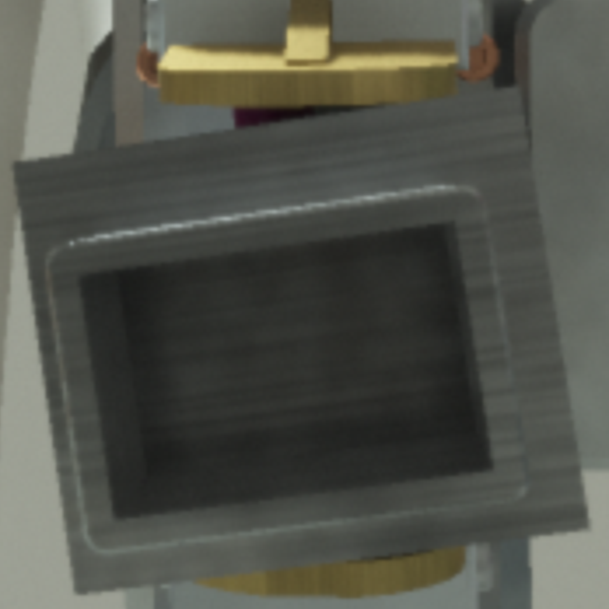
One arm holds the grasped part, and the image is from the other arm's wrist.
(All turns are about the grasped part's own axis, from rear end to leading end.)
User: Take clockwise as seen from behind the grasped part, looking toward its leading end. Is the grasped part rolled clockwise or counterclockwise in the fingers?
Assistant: clockwise
